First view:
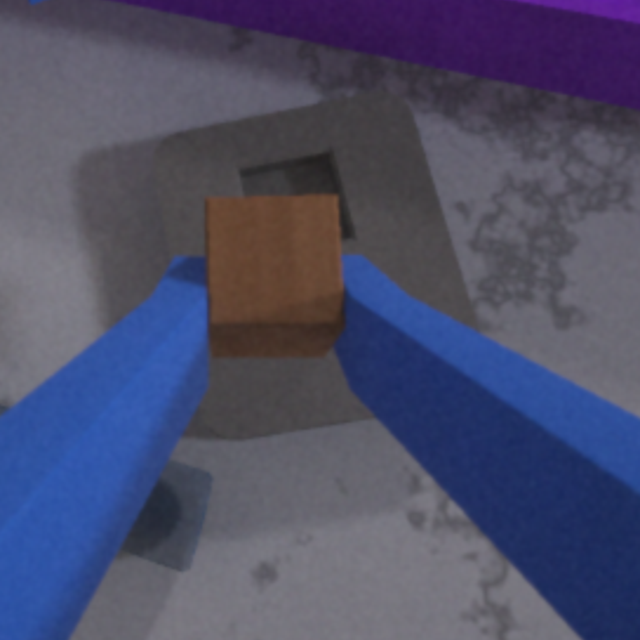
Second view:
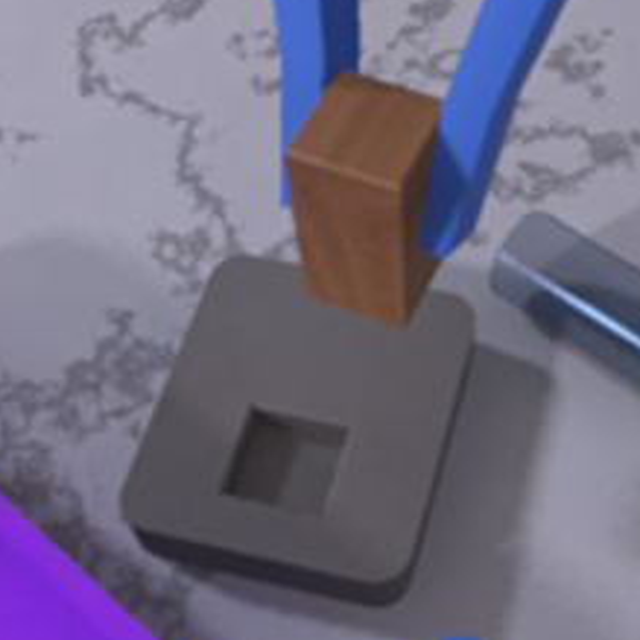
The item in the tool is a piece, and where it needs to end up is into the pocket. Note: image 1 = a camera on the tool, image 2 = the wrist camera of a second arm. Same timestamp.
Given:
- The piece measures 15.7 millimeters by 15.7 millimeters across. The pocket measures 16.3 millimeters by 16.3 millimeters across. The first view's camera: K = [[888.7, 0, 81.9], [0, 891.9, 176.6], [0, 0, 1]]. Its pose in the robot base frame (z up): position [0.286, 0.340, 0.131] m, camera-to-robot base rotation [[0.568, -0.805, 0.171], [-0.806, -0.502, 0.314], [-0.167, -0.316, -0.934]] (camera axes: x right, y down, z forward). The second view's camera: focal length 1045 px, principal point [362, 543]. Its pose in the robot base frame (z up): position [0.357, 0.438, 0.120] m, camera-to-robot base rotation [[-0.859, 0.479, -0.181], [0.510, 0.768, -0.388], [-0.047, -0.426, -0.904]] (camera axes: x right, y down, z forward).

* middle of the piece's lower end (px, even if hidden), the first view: [265, 303]
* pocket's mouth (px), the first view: [293, 202]
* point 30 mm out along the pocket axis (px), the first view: [305, 141]
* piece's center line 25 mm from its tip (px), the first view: [272, 264]
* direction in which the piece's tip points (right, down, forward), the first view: [0.16, 0.32, 0.93]
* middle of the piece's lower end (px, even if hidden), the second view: [378, 273]
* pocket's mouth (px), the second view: [287, 458]
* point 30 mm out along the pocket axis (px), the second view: [262, 344]
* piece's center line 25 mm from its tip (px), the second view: [369, 140]
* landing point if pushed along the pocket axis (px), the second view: [382, 364]
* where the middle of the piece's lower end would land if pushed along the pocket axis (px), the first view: [262, 328]
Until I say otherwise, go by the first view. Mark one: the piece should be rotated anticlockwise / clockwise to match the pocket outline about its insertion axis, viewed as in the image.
anticlockwise
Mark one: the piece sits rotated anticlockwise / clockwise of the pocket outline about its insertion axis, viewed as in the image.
clockwise
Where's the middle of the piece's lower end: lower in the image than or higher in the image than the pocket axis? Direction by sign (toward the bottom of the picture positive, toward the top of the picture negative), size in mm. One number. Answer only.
22.0
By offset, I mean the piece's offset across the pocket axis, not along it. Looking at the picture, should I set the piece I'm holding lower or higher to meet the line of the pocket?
higher
